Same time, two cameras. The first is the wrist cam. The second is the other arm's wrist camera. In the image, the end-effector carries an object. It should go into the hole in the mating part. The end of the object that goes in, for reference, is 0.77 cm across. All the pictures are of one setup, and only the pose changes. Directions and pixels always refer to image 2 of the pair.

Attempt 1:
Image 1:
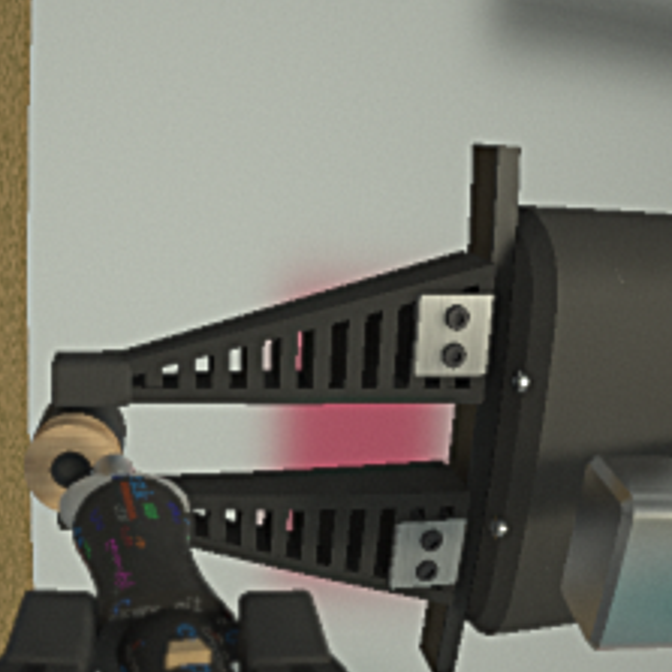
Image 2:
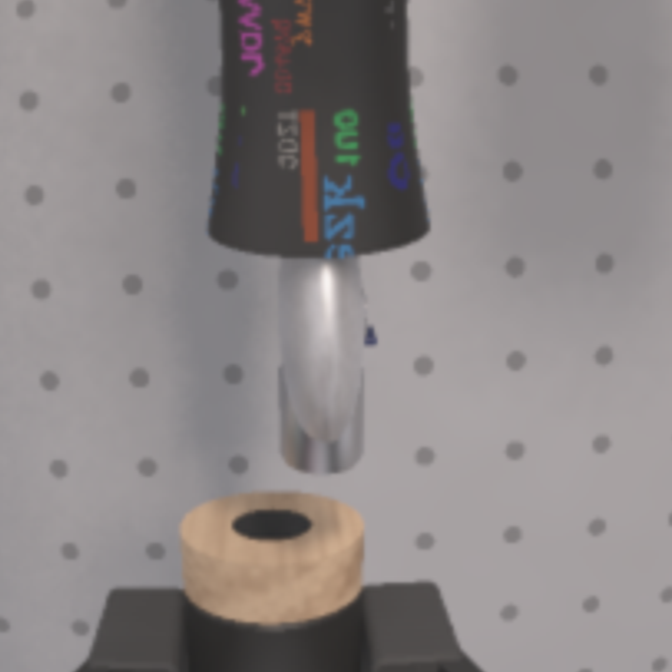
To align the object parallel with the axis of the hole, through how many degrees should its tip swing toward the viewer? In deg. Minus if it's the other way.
11

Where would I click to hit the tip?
(322, 454)

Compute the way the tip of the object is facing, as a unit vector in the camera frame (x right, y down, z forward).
[0.03, 0.94, 0.35]

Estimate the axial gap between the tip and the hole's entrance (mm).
11.0 mm

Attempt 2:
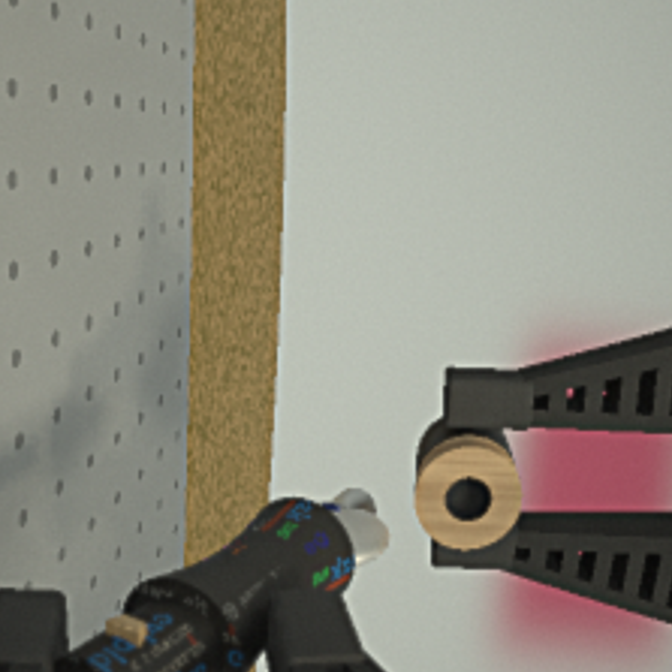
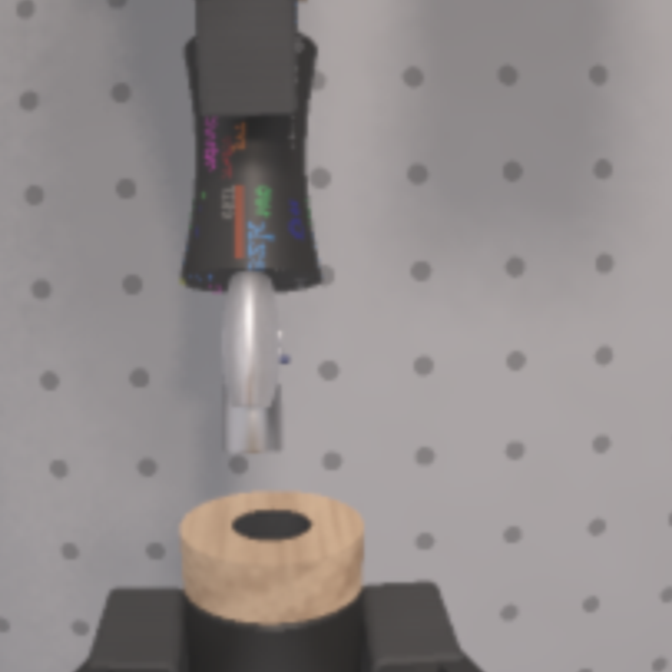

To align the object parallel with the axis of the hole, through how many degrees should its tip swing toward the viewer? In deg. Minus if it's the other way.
-19

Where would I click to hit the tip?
(252, 452)

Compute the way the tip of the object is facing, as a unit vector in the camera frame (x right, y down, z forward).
[0.01, 0.99, -0.16]

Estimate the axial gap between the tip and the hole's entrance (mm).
1.3 mm

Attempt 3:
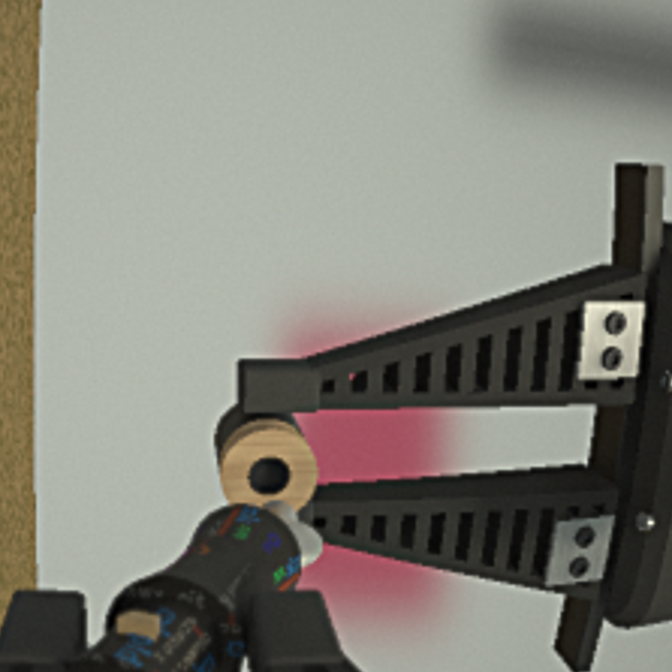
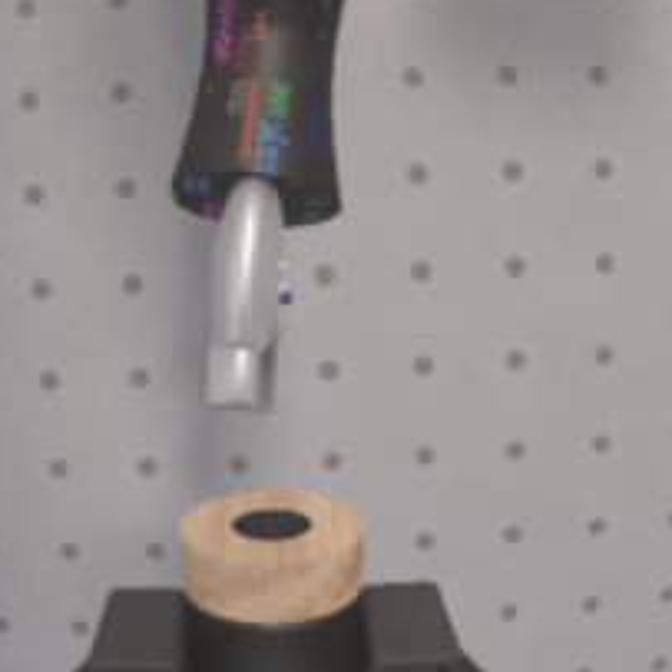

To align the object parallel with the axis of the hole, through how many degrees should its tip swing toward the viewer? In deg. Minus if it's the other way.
-21

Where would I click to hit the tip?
(235, 407)

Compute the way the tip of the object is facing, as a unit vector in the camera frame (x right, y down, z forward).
[-0.08, 0.98, -0.20]

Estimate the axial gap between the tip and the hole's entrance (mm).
13.1 mm

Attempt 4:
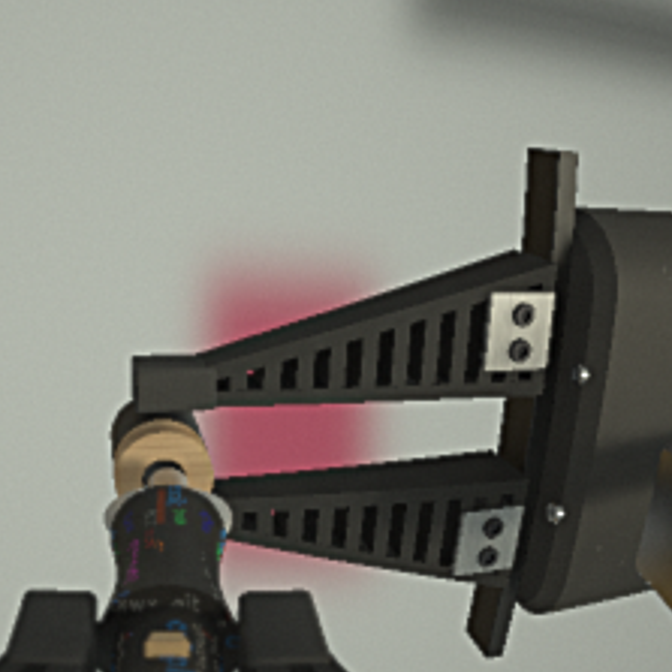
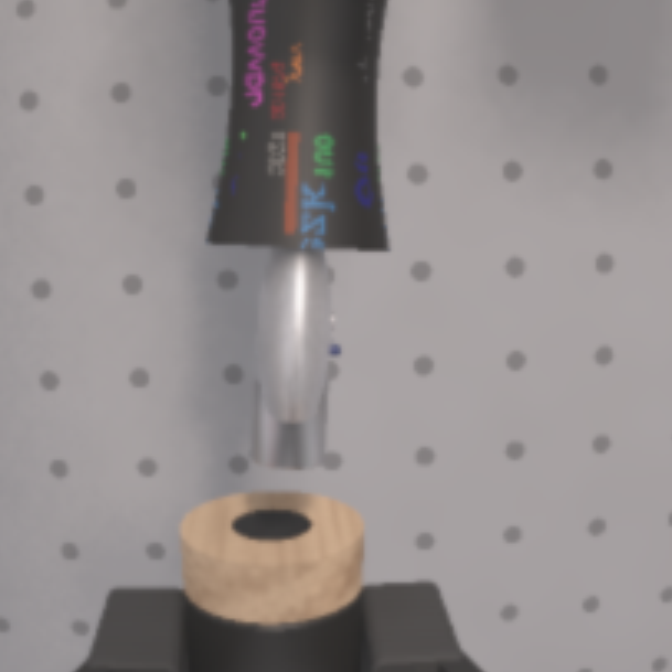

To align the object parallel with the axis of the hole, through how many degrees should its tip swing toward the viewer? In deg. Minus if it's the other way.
-6

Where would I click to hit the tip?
(287, 460)

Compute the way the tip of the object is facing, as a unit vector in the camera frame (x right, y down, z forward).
[-0.04, 1.00, 0.07]

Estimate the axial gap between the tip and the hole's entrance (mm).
7.2 mm
